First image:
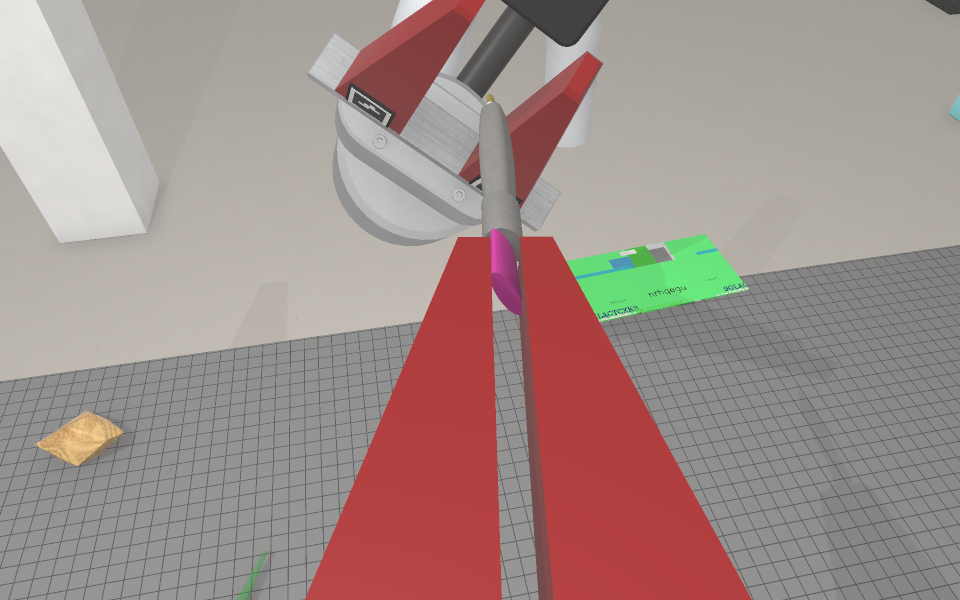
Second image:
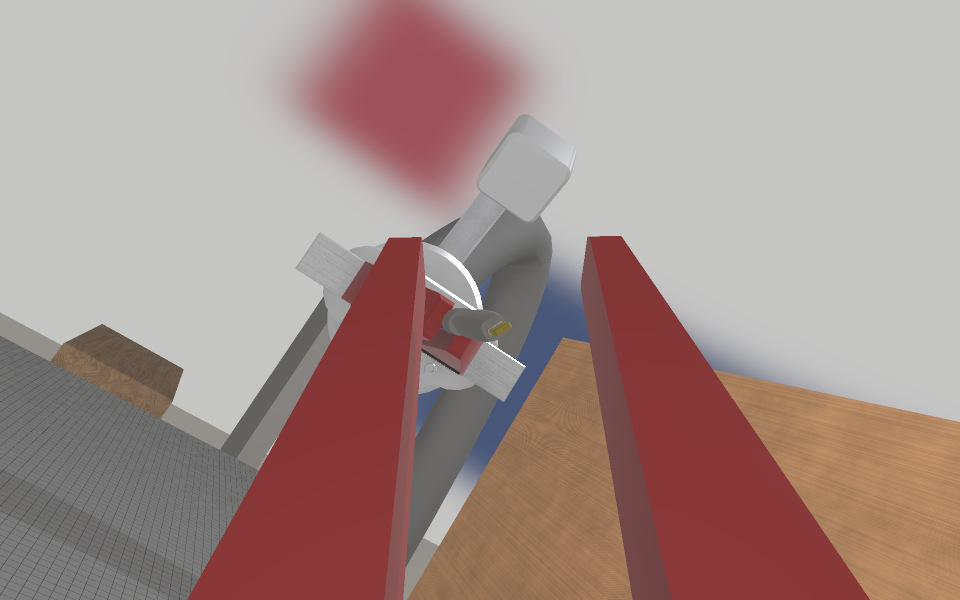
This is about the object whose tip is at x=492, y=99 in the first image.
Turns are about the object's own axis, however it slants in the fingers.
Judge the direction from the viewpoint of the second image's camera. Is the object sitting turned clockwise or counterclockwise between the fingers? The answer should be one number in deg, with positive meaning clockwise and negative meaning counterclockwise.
+27

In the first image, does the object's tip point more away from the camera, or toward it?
away
